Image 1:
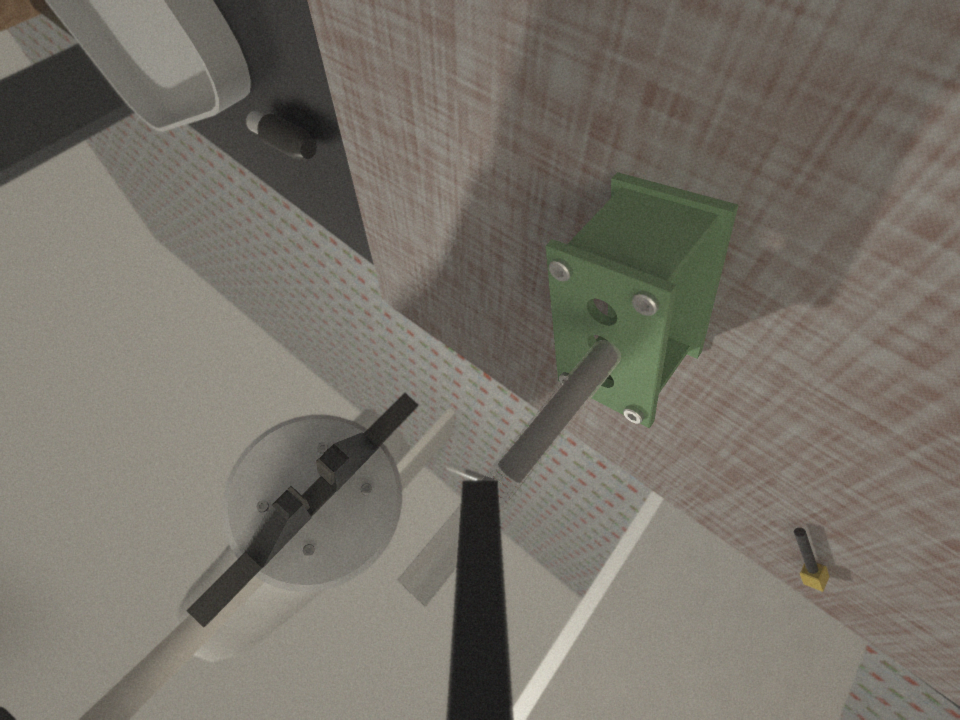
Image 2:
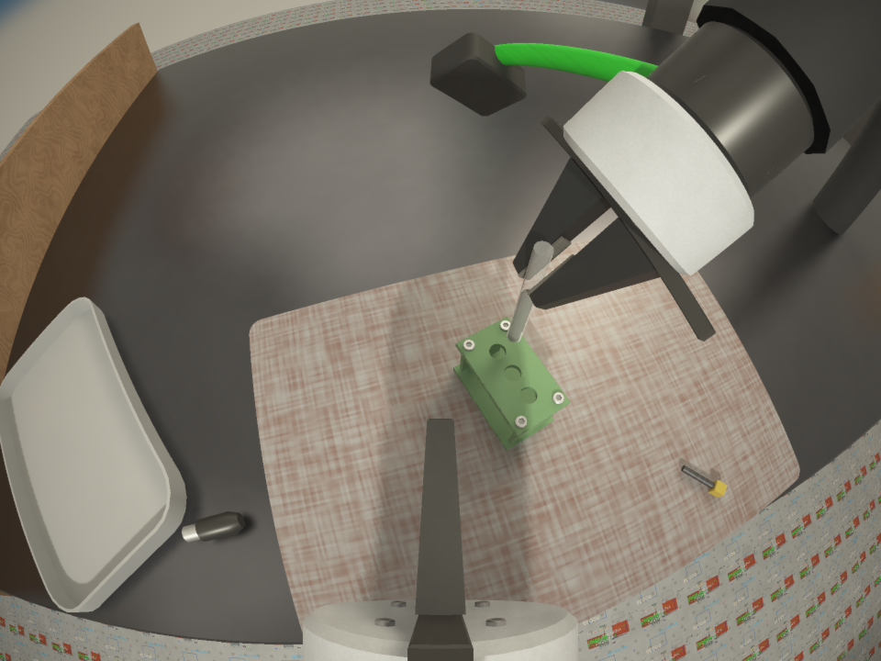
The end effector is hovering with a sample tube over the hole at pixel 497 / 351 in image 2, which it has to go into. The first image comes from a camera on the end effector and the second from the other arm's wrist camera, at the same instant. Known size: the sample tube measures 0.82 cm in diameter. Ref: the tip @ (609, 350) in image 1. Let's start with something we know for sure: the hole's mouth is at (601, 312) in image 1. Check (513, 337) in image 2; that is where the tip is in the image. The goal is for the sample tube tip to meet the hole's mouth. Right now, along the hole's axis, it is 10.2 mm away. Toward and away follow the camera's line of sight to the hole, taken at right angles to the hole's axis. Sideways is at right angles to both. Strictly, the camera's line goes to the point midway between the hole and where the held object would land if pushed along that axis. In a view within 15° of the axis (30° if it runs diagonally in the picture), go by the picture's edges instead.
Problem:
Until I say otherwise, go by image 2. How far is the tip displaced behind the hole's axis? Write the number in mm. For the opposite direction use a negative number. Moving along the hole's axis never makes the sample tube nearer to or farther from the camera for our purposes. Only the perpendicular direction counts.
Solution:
6.1

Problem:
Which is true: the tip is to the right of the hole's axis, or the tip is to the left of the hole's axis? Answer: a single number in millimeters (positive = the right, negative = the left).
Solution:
5.9

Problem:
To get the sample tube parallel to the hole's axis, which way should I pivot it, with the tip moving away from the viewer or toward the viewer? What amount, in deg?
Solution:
Toward, 2°

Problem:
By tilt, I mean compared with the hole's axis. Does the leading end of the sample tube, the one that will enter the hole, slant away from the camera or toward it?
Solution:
away
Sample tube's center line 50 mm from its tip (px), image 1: (491, 494)
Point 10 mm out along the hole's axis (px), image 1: (582, 335)
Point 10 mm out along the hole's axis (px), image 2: (500, 343)
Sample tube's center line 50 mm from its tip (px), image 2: (530, 287)
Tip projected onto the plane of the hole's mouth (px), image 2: (510, 345)
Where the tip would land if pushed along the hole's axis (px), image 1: (628, 325)
